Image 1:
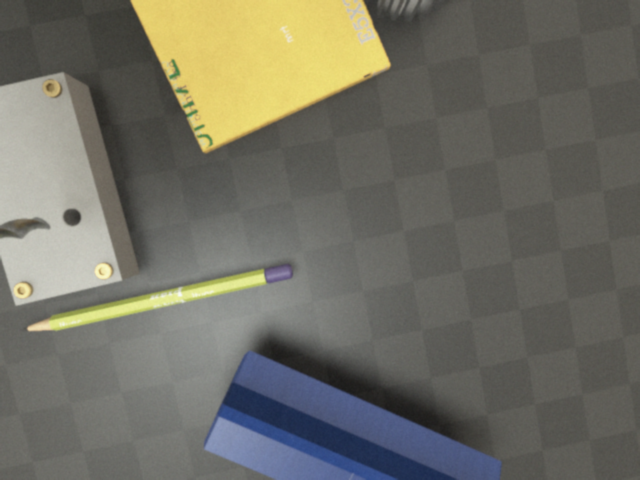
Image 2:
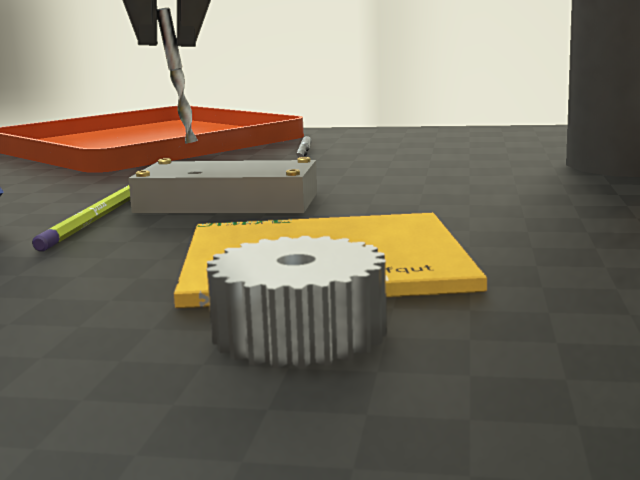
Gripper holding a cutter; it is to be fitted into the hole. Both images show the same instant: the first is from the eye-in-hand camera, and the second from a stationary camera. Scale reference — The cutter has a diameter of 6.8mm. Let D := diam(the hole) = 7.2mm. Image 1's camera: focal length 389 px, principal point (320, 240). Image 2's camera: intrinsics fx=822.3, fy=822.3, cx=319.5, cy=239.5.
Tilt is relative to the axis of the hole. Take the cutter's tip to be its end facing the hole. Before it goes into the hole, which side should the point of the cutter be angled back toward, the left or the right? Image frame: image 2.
It should be angled back toward the left.
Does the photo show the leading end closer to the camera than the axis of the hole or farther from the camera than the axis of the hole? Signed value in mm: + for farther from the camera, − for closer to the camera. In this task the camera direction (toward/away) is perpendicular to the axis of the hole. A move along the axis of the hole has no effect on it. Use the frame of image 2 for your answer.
+2.8
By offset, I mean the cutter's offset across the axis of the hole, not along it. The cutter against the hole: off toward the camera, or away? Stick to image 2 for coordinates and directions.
away
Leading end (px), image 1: (42, 223)
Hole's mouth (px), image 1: (71, 217)
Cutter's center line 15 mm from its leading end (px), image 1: (14, 230)
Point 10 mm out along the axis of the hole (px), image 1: (55, 217)
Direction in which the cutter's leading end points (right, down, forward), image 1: [-0.09, -0.19, 0.98]
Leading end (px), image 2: (191, 142)
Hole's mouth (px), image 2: (195, 172)
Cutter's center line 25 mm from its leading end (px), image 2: (180, 91)
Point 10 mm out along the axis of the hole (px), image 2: (193, 152)
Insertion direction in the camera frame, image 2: [0.03, 0.96, 0.27]
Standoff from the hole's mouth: 14.8 mm
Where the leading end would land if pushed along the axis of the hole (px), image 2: (193, 171)
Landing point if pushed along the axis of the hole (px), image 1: (66, 222)
